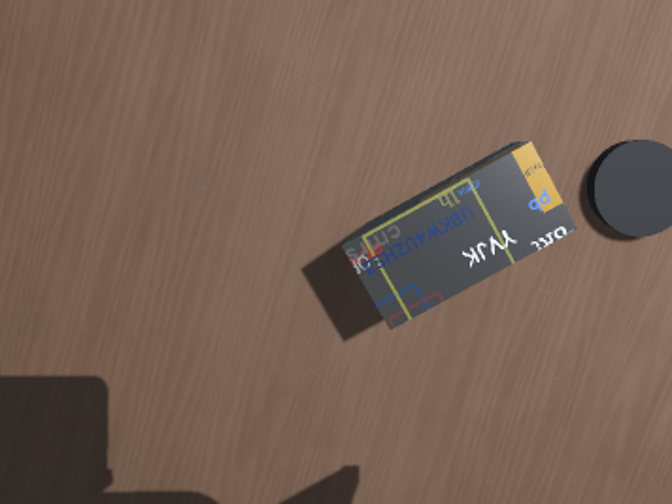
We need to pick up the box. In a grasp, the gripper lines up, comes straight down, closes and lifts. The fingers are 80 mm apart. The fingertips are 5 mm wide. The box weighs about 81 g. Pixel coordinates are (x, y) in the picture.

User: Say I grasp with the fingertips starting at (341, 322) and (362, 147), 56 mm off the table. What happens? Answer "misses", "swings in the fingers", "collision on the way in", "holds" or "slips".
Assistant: slips
